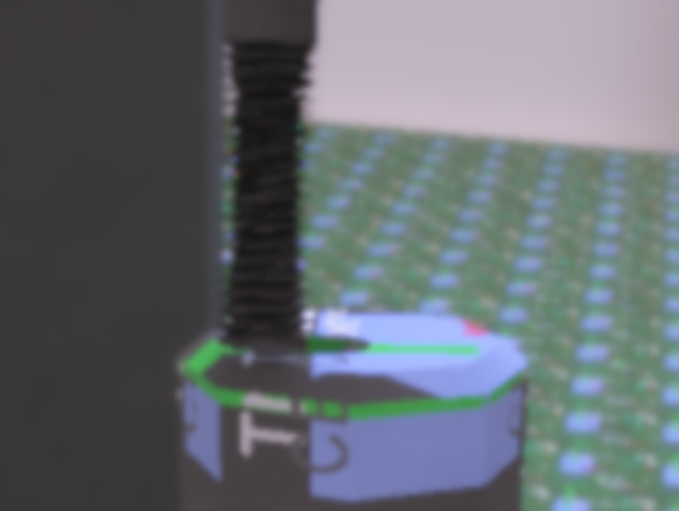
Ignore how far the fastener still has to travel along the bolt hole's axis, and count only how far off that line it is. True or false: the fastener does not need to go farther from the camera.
False

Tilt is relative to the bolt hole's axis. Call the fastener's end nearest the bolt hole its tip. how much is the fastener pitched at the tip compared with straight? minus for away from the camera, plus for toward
+6.8°

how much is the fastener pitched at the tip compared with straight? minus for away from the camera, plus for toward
+6.8°

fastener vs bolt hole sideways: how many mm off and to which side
5 mm, left
